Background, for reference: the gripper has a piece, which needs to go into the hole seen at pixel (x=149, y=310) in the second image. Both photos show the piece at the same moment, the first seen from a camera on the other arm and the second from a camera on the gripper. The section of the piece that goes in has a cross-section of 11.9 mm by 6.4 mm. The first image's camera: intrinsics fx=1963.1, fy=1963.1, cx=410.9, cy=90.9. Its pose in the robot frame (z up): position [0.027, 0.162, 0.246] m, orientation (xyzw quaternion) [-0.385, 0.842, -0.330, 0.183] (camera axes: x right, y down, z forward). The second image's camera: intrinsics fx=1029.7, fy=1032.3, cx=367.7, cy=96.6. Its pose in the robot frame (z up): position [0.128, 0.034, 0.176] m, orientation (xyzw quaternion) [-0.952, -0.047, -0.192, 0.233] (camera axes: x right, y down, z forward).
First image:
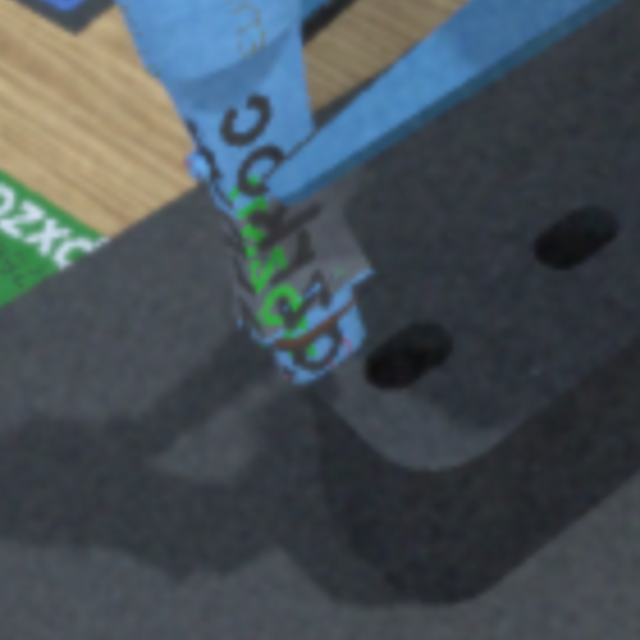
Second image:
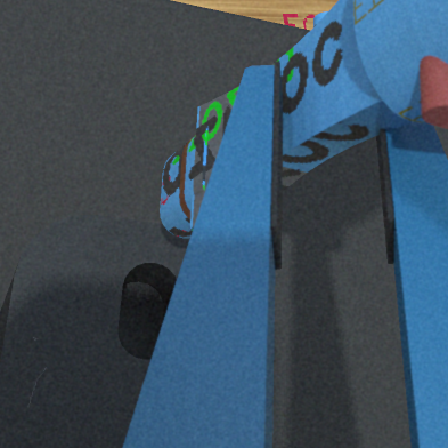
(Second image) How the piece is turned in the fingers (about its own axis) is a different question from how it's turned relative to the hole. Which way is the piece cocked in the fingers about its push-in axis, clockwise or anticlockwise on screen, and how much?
clockwise, 2°

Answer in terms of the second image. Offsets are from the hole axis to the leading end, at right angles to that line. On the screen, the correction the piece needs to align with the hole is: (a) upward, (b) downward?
(b) downward

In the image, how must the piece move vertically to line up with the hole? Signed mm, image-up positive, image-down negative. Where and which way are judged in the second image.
-12 mm

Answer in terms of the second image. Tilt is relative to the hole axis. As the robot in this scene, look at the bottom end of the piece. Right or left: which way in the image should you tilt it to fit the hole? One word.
right

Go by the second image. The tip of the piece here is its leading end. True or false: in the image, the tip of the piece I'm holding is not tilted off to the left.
False

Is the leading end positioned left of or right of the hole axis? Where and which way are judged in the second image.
Right

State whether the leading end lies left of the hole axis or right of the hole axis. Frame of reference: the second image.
Right

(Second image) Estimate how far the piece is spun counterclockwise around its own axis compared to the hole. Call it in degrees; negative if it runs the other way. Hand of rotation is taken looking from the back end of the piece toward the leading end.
1
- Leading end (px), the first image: (322, 351)
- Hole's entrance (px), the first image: (407, 355)
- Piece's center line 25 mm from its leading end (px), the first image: (275, 199)
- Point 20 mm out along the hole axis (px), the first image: (398, 258)
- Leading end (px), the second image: (182, 196)
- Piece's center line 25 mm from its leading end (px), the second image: (279, 124)
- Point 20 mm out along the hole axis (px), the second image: (185, 266)
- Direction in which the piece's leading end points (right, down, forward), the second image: [-0.57, 0.39, 0.72]
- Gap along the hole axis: 11 mm
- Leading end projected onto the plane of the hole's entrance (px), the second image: (163, 223)
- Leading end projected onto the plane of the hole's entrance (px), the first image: (329, 404)
